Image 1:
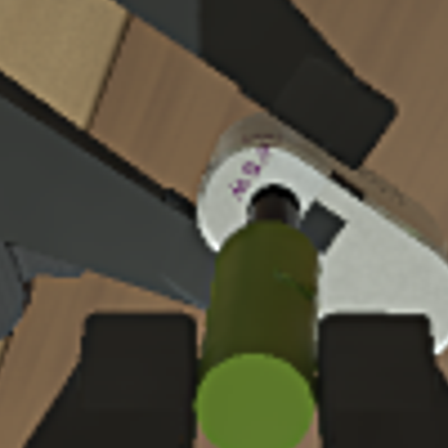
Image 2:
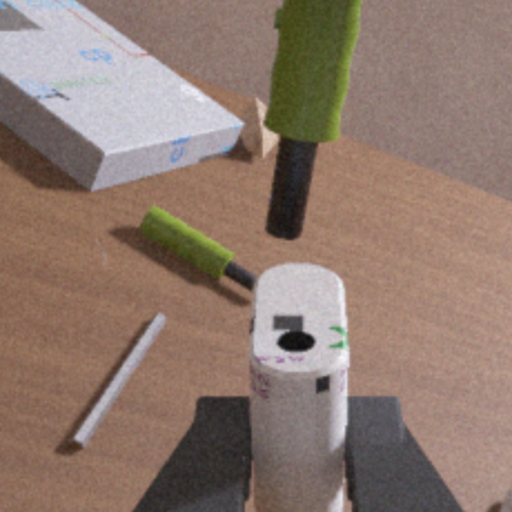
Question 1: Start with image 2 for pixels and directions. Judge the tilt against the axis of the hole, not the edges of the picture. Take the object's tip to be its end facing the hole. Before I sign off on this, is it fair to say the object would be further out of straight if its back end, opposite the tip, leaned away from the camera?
Yes
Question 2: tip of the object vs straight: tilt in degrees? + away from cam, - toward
-5°
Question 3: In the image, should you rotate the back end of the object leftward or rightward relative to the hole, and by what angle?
Leftward, 10°
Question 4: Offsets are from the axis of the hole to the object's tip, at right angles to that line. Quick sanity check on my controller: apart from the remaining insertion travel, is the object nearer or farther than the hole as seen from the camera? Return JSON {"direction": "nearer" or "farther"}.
{"direction": "nearer"}
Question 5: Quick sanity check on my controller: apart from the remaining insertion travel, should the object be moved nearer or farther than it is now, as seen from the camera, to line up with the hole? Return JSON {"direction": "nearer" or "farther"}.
{"direction": "farther"}
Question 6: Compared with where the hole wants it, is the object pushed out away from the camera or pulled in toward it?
Pulled in
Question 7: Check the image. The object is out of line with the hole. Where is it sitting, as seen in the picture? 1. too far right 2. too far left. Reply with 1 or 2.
2
